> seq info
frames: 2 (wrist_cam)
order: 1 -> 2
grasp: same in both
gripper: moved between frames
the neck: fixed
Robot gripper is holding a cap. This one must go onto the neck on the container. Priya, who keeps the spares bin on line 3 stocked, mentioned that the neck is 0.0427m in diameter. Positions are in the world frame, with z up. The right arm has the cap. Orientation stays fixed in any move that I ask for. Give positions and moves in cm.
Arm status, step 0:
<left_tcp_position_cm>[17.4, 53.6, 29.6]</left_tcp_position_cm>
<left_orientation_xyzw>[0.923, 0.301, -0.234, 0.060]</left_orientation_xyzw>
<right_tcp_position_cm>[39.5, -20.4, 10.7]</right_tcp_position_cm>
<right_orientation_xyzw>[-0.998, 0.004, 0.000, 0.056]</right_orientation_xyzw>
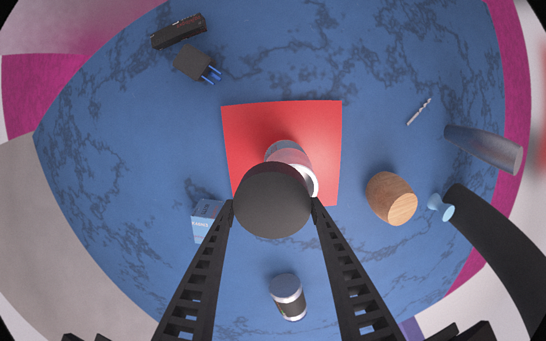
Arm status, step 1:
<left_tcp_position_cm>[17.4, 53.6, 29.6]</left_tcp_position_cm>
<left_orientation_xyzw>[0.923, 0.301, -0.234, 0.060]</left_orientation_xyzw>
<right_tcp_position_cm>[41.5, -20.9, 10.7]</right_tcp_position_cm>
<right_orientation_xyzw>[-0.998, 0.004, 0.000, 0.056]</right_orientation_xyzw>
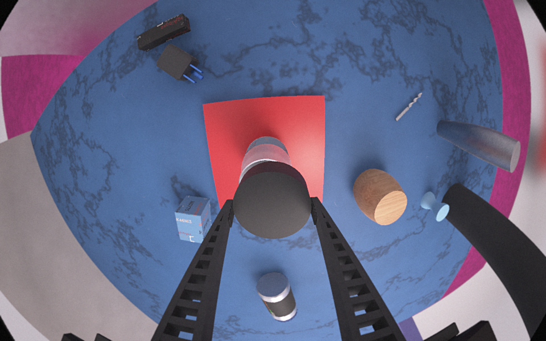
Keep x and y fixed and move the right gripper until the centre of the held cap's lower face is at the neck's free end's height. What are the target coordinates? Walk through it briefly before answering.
Now at [41.5, -20.9, 10.7]
Move by [0.0, 0.0, -1.7]
x: 41.5 + 0.0 = 41.5
y: -20.9 + 0.0 = -20.9
z: 10.7 - 1.7 = 9.0
Answer: [41.5, -20.9, 9.0]
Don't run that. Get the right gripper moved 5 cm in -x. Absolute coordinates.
[36.5, -20.9, 10.7]
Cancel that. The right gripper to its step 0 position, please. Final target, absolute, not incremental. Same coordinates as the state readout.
[39.5, -20.4, 10.7]
